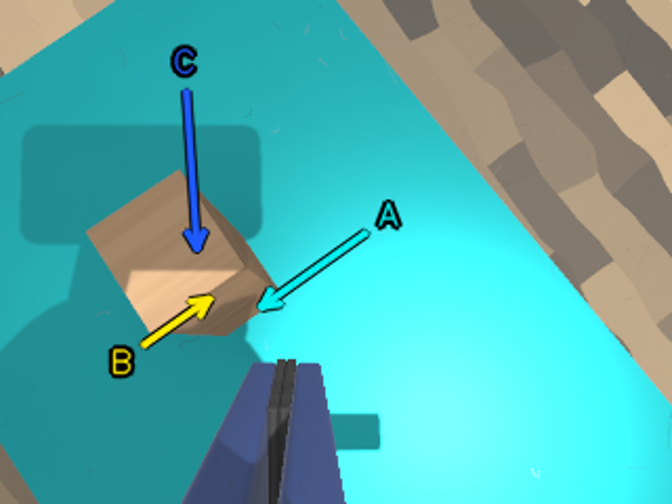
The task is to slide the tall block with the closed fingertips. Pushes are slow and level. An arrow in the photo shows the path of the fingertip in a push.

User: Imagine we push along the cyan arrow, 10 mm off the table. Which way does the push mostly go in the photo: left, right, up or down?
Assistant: left

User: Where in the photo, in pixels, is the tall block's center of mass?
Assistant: (208, 271)

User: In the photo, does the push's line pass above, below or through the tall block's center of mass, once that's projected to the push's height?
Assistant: Below it

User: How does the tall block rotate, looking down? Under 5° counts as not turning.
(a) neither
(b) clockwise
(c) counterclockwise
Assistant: b
